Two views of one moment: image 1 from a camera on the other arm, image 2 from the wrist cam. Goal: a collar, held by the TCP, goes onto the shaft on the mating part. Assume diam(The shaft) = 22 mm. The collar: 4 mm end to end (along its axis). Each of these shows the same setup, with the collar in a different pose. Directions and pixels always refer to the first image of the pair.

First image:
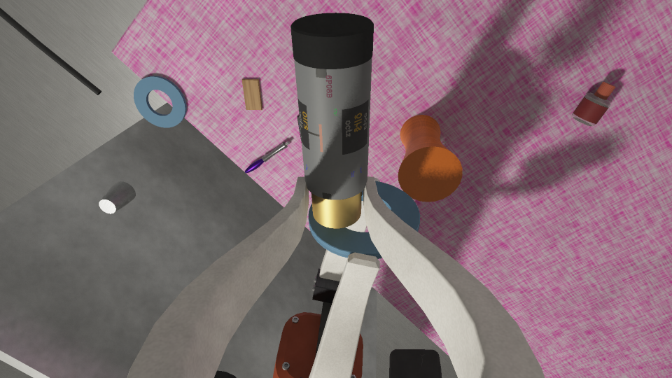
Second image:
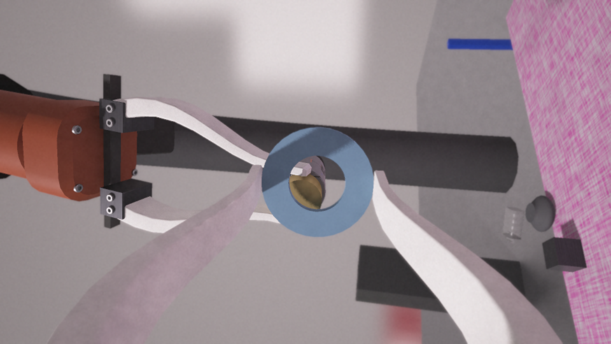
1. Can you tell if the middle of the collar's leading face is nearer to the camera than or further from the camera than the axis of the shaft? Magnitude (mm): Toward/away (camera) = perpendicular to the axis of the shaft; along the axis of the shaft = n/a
7.4 mm further
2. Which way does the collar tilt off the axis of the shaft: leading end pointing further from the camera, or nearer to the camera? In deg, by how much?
1 deg further
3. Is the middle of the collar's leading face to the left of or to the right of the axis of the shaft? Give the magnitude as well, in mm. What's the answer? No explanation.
12.4 mm right
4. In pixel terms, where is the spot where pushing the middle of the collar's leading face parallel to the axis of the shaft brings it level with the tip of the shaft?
(364, 201)
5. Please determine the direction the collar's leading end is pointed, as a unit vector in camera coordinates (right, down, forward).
[-0.03, -0.80, -0.60]

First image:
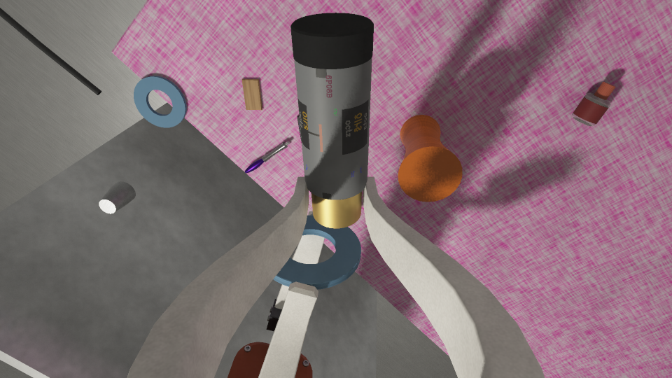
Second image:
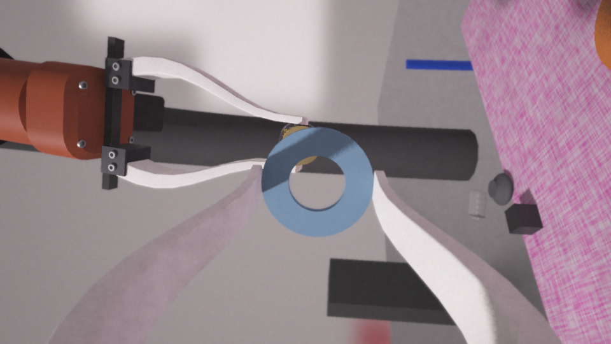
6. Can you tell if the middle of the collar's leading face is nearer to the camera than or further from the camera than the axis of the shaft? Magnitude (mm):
9.3 mm further
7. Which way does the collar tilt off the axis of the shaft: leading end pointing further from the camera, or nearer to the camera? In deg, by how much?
5 deg further
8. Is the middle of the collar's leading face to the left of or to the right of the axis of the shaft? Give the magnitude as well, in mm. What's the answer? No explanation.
13.8 mm left
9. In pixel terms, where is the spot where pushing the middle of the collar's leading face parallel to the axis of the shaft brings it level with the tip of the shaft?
(306, 200)
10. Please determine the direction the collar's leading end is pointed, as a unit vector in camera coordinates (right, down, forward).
[0.05, -0.84, -0.54]
